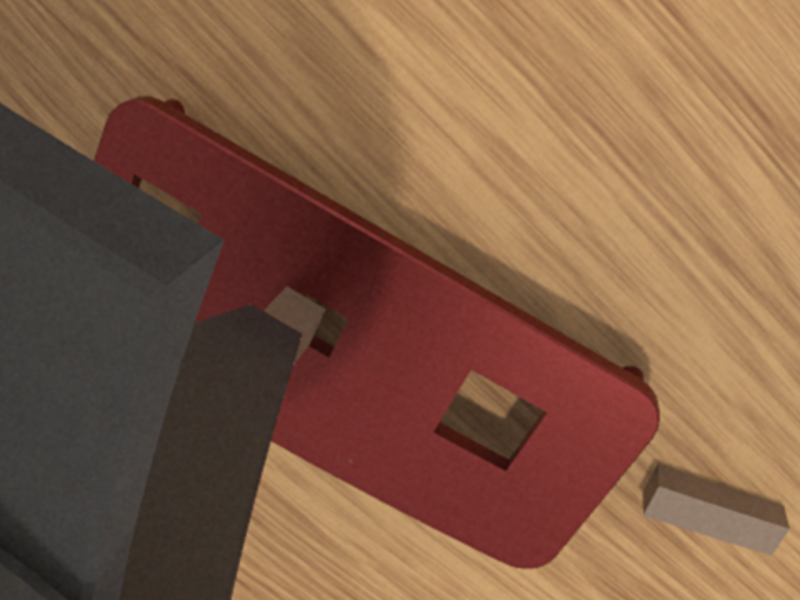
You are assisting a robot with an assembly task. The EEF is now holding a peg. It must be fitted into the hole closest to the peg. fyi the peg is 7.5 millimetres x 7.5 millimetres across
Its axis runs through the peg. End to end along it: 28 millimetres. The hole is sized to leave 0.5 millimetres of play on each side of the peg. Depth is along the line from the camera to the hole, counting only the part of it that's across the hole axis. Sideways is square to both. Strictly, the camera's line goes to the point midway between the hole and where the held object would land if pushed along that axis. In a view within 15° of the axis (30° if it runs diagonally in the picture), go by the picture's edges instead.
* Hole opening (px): (316, 326)
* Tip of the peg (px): (297, 315)
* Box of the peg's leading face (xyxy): [271, 286, 325, 344]
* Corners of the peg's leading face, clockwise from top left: (286, 286), (325, 309), (309, 344), (271, 322)
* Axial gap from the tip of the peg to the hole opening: 0 mm
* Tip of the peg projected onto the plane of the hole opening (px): (298, 315)
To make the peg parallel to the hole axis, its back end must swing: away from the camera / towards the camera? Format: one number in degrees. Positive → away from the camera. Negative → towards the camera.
0
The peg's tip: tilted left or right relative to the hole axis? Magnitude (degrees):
0 degrees
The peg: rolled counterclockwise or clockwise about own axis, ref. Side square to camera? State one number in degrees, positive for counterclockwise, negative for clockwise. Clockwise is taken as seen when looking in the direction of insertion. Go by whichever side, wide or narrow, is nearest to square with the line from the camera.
14
